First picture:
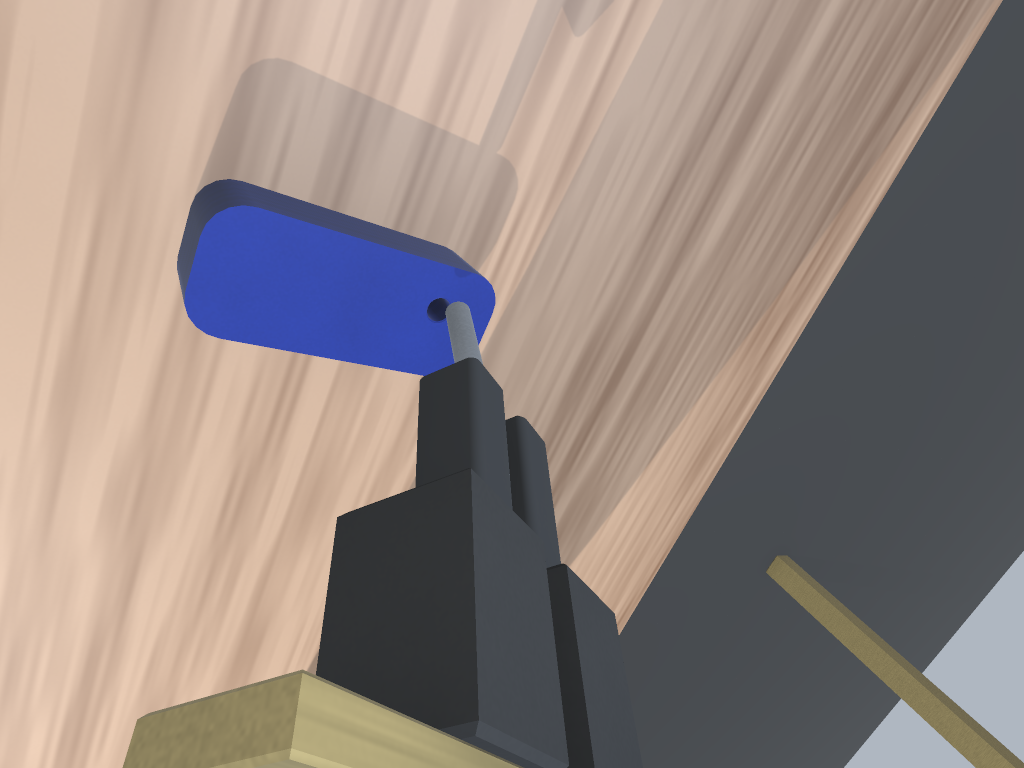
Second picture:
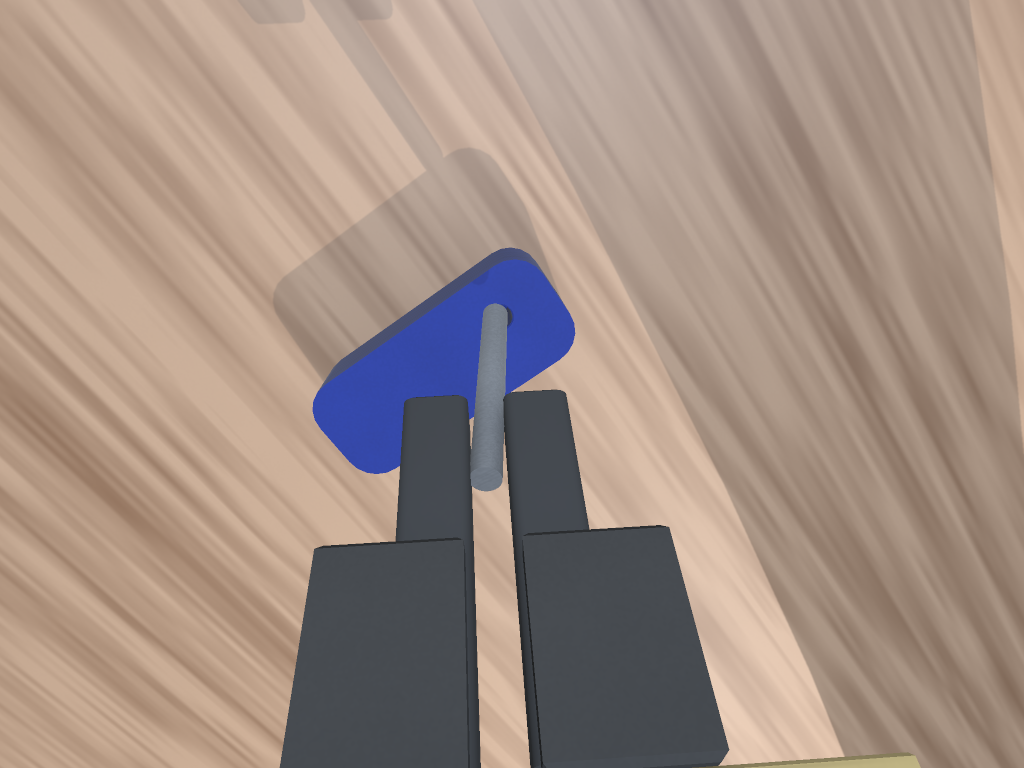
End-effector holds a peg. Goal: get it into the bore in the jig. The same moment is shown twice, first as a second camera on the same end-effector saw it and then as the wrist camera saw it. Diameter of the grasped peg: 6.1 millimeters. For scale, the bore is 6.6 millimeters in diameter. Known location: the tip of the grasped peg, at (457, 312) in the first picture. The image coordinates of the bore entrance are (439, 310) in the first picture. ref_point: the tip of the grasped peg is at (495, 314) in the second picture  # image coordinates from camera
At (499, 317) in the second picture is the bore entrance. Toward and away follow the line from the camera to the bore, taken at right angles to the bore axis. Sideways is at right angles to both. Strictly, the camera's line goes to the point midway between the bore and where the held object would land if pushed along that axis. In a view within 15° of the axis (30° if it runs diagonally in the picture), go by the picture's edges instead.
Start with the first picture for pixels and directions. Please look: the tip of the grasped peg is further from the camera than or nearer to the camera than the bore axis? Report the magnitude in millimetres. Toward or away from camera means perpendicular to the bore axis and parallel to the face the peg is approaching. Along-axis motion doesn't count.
1.1 mm nearer
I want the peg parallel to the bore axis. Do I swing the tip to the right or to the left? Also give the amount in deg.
17.0° left
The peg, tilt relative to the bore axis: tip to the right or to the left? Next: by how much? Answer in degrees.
17.0° right
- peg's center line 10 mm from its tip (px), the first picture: (462, 334)
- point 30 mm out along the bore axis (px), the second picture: (505, 350)
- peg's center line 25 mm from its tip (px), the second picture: (491, 373)
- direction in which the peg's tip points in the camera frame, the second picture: [0.02, -0.60, 0.80]
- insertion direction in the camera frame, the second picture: [-0.04, -0.33, 0.94]
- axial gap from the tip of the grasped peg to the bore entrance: 8.1 mm
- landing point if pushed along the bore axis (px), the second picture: (494, 306)
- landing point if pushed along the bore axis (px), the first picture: (445, 299)
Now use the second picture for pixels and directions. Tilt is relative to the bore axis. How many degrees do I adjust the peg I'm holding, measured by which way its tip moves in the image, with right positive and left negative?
-3.7°
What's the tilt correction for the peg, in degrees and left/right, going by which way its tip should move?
3.7° left
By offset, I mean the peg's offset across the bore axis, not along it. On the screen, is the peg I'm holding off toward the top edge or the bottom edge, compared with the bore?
top
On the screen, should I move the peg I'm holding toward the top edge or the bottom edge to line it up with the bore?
bottom
